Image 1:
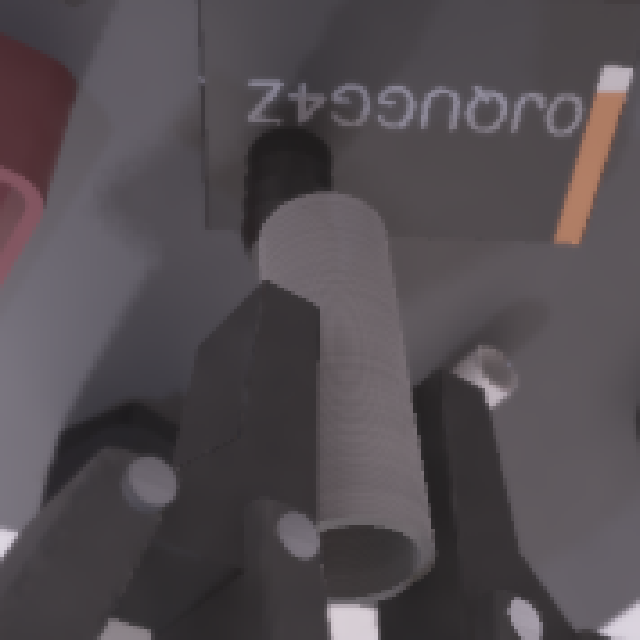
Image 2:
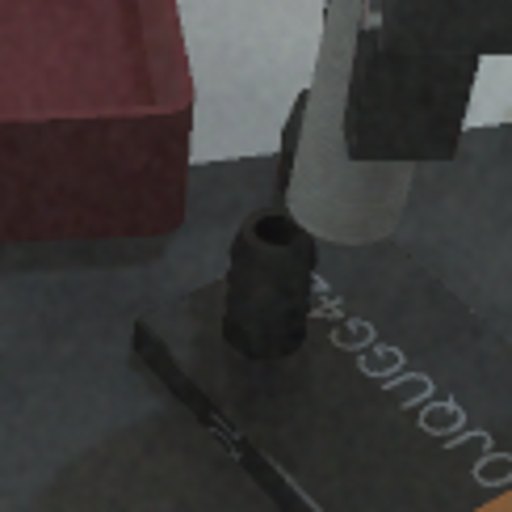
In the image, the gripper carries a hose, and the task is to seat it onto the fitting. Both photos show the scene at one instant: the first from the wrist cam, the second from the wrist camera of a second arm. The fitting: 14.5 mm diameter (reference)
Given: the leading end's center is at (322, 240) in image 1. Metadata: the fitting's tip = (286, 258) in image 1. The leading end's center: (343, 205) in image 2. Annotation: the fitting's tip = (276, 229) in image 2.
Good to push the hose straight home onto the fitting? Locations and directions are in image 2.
Not yet. Tilt the hose's back end 3° left, pivoting on its leading end. Move the hose 0.99 cm left and 0.26 cm towards the camera. Then push it straight on.

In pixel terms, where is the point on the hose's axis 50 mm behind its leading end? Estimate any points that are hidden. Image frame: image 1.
(350, 551)

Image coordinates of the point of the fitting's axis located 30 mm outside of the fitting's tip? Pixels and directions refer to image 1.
(280, 418)

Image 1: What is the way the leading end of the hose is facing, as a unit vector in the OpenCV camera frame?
[-0.08, -0.69, 0.72]

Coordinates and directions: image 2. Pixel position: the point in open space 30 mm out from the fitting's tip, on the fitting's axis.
(296, 81)

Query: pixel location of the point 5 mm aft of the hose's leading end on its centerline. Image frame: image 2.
(349, 182)

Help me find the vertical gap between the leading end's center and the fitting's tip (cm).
0.49 cm

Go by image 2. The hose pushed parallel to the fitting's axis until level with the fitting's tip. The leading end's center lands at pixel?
(339, 228)

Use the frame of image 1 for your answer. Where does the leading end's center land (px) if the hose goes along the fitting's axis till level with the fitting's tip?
(322, 216)

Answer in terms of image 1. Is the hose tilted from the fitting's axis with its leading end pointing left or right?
Left

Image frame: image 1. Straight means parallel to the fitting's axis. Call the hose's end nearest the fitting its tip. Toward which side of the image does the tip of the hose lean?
Left
